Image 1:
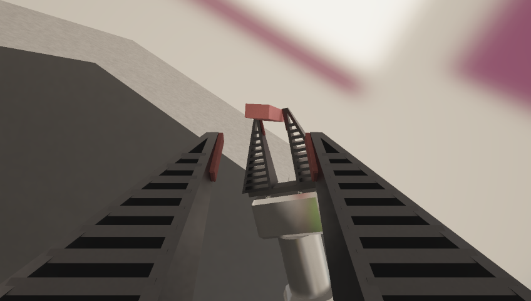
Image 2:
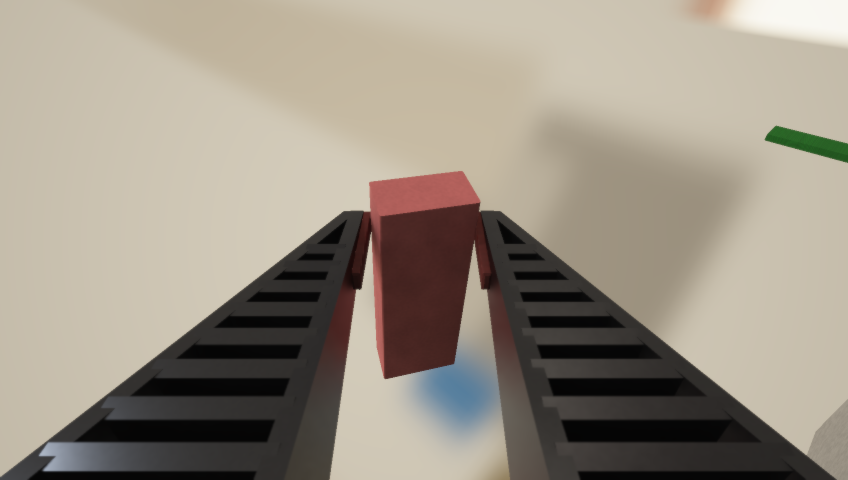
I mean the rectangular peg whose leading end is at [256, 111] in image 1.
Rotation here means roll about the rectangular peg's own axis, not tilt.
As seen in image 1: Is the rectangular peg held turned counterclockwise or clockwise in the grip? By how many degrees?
clockwise, 16 degrees

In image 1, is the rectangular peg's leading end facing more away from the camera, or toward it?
toward

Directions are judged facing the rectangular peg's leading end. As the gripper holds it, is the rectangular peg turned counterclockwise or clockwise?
clockwise

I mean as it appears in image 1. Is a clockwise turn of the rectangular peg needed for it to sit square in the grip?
no

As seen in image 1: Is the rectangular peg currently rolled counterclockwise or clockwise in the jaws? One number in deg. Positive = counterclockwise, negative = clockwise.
-16
